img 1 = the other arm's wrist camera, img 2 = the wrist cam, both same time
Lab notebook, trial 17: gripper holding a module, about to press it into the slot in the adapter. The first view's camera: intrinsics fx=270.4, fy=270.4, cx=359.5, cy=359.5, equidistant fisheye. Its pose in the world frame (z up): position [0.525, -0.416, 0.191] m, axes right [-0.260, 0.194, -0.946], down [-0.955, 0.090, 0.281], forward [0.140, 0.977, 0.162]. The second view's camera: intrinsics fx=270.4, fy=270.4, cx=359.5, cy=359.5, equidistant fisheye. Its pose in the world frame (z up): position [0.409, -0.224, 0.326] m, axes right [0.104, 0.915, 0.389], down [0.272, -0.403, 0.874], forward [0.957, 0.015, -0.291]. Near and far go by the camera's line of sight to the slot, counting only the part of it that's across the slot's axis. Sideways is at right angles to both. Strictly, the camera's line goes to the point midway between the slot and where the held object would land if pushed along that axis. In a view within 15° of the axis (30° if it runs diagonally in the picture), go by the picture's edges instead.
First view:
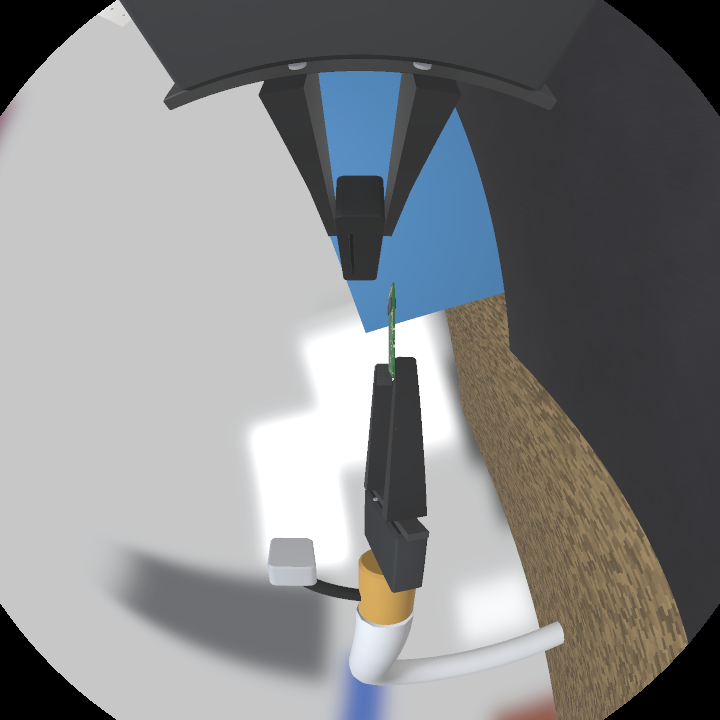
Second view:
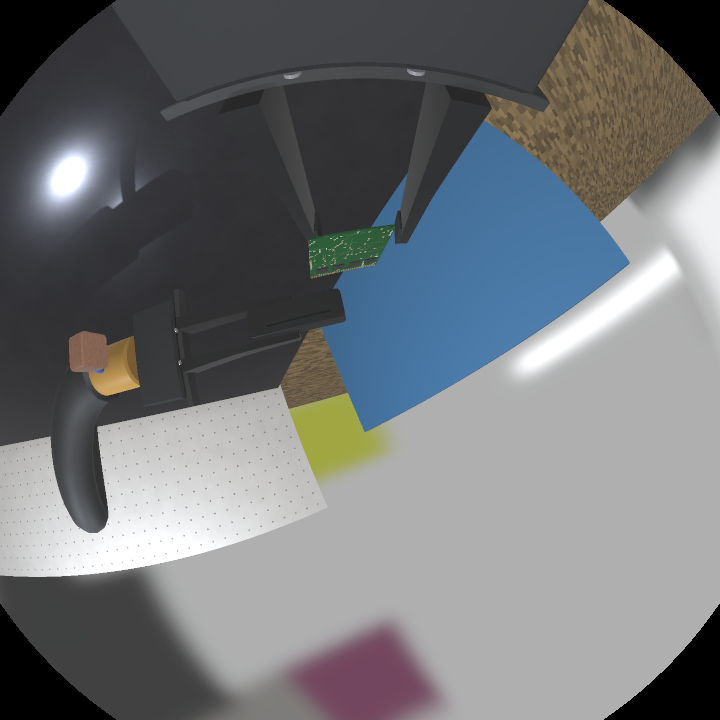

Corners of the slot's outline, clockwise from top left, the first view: (348, 234), (352, 234), (354, 274), (351, 274)
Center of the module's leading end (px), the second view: (343, 270)
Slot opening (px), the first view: (352, 257)
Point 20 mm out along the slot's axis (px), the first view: (351, 284)
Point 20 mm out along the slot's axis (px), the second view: (292, 313)
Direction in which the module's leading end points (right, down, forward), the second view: [-0.15, 0.06, 0.99]
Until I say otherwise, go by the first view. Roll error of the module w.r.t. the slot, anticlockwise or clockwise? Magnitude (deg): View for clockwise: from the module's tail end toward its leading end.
Anticlockwise, 3 degrees
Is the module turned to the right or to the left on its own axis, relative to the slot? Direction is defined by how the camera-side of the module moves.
Left
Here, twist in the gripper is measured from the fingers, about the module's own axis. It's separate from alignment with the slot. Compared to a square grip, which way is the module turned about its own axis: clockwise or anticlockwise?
Anticlockwise
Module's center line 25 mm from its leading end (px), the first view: (391, 320)
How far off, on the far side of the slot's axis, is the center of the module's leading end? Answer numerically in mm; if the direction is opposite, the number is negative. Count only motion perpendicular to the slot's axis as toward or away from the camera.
+50.4
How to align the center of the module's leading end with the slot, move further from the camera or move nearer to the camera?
Nearer
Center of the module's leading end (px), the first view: (391, 290)
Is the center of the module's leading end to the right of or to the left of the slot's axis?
Right
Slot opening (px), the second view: (297, 317)
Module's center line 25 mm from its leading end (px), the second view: (346, 258)
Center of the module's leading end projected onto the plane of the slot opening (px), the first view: (390, 283)
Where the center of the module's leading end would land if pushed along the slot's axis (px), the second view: (344, 272)
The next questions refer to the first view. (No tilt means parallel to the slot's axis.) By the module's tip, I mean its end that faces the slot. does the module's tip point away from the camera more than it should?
no
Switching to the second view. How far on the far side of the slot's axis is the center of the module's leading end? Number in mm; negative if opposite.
+17.4
